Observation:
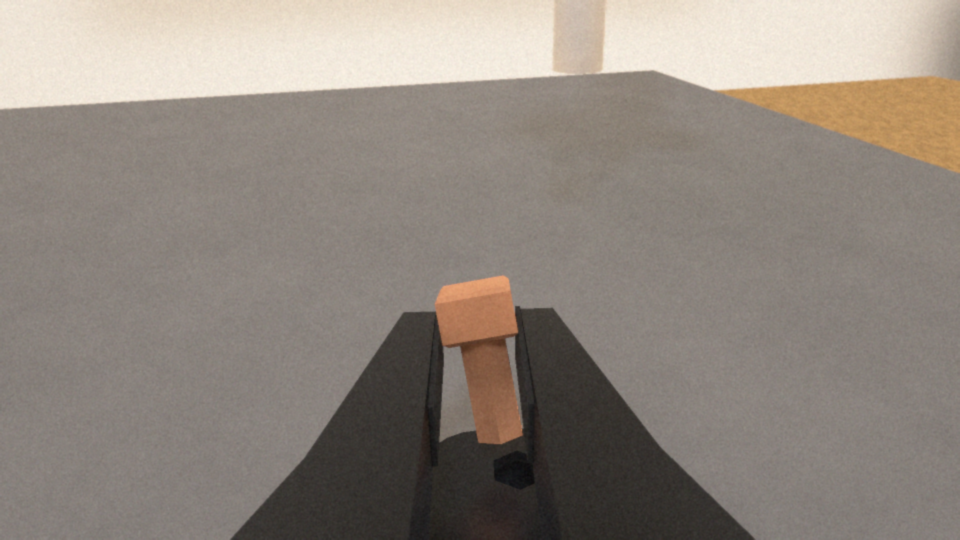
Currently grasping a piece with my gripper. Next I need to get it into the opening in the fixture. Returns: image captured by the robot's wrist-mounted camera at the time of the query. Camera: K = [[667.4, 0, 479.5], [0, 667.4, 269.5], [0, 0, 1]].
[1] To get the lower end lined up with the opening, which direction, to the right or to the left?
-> right

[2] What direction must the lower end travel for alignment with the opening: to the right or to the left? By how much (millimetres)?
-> 3.9 mm right
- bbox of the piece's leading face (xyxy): [478, 424, 522, 444]

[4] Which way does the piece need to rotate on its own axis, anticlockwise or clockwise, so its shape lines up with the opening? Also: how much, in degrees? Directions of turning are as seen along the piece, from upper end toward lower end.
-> 0°

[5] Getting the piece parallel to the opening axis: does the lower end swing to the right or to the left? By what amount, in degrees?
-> 10° left
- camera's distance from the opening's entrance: 15.5 cm
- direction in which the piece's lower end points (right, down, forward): [0.18, 0.97, 0.14]

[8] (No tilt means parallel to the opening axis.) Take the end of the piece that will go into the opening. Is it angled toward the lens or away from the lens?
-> Toward the lens

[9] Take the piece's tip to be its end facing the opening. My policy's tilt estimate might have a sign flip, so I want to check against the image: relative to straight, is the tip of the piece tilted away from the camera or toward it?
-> The tip is tilted toward the camera.

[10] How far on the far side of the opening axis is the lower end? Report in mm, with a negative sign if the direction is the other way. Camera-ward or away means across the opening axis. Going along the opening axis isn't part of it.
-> -0.2
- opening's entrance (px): (518,469)
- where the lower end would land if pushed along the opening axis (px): (500,470)
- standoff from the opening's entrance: 10.0 mm
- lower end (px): (500,433)
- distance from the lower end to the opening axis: 3.9 mm
